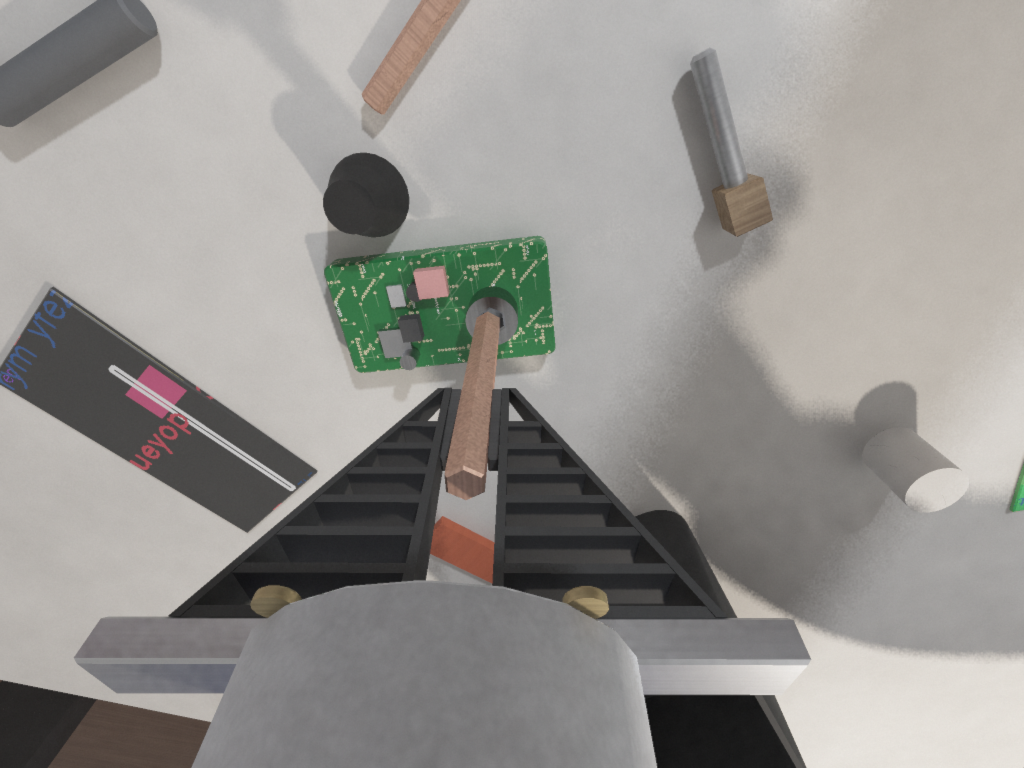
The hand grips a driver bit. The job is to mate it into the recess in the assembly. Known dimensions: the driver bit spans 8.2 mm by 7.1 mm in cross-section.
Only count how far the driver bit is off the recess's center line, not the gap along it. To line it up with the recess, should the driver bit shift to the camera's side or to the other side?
the other side
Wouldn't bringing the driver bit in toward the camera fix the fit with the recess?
No
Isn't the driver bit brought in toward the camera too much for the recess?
Yes
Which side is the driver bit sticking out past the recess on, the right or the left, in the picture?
left
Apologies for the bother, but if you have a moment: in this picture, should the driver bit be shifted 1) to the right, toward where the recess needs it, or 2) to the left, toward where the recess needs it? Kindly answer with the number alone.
1
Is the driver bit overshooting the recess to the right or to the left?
left
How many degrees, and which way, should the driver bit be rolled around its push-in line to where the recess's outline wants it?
6.7° counterclockwise.
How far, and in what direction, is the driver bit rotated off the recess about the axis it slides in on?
6.7 degrees clockwise
